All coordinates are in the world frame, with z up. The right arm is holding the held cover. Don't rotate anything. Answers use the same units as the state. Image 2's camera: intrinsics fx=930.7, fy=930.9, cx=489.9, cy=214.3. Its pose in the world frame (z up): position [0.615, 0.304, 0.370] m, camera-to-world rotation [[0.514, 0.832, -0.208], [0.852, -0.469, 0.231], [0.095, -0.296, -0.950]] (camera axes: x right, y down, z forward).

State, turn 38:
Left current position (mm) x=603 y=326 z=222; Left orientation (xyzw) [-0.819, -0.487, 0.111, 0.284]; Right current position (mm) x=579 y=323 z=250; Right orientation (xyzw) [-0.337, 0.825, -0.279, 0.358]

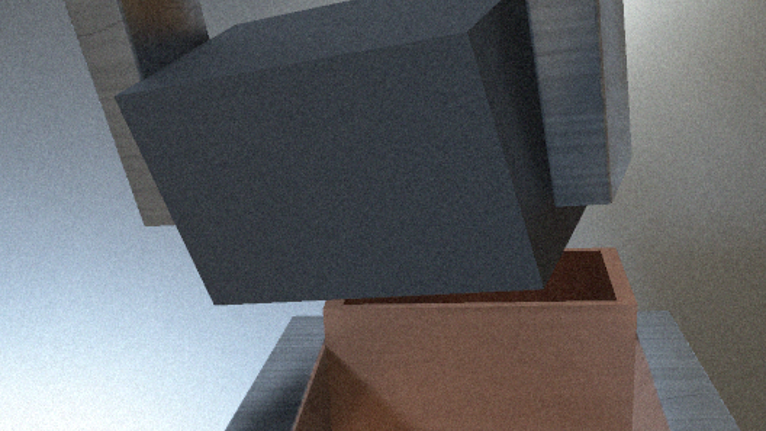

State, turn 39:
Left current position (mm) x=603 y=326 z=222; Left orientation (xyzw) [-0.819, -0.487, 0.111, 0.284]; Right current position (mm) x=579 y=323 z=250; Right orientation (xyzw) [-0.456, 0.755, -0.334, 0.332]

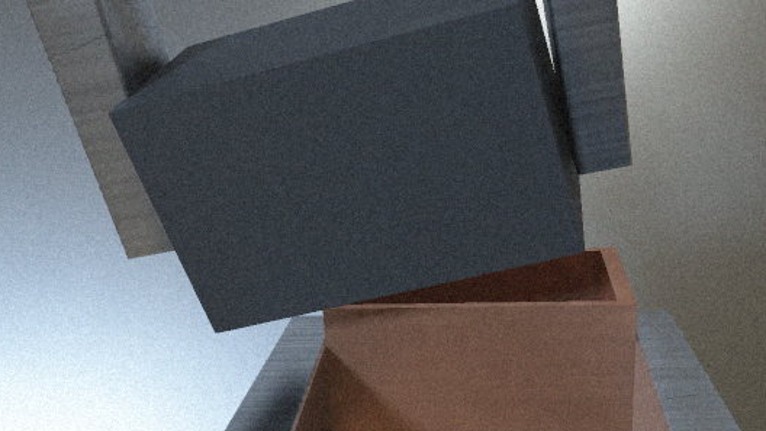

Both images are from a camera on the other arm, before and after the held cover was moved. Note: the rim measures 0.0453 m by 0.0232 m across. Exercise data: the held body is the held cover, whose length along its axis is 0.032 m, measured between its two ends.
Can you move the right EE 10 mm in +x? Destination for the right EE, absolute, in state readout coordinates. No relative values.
x=589 y=323 z=250

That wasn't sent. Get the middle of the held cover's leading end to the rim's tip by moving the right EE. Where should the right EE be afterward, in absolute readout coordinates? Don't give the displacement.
x=585 y=332 z=235

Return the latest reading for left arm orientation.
[-0.819, -0.487, 0.111, 0.284]
